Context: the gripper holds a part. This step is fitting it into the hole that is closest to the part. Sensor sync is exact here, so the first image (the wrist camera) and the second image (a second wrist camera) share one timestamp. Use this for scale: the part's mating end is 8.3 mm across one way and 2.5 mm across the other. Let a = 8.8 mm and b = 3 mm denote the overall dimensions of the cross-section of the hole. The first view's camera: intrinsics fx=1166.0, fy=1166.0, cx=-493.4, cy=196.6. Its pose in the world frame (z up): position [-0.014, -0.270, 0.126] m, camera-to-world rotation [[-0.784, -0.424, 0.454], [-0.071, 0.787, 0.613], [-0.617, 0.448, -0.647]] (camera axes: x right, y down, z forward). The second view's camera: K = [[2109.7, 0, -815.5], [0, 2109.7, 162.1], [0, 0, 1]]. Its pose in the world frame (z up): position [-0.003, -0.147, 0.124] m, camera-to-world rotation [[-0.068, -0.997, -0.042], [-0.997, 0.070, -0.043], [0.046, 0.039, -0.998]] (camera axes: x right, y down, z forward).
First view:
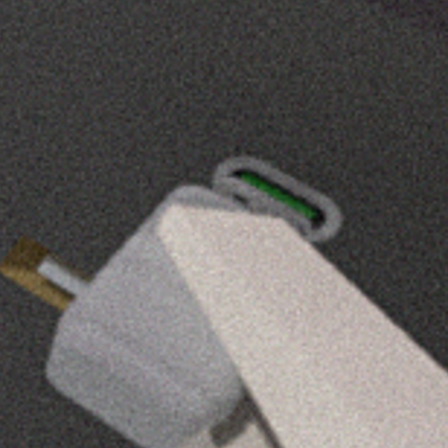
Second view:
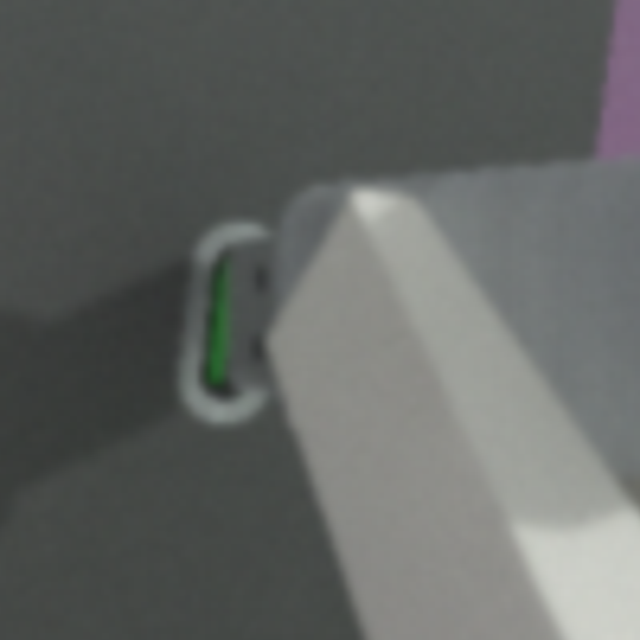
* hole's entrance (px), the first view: [275, 199]
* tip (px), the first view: [263, 205]
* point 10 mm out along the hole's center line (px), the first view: [253, 251]
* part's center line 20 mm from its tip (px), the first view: [190, 300]
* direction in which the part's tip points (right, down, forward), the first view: [0.69, -0.38, 0.61]
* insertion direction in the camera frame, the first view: [0.62, -0.45, 0.65]
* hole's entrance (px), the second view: [231, 322]
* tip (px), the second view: [247, 314]
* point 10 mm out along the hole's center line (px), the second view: [339, 345]
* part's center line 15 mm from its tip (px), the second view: [429, 315]
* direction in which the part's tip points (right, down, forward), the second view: [-0.06, 0.07, 1.00]
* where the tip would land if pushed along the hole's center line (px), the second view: [229, 310]
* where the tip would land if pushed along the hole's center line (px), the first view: [267, 197]
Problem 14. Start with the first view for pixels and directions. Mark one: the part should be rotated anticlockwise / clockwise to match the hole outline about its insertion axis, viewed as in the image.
clockwise
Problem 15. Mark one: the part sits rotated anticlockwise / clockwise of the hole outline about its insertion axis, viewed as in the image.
anticlockwise
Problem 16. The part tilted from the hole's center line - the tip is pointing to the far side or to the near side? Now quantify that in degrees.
2 degrees to the far side
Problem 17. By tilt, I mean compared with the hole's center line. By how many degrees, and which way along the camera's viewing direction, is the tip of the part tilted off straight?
2° away from the camera
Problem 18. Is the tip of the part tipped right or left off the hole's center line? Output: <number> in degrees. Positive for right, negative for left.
6
